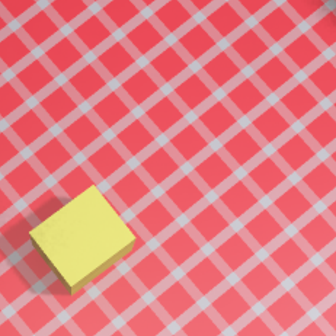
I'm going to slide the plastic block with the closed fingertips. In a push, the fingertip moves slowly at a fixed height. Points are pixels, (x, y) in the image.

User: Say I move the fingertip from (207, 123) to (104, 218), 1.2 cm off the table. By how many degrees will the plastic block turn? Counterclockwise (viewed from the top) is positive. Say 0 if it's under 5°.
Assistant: 0
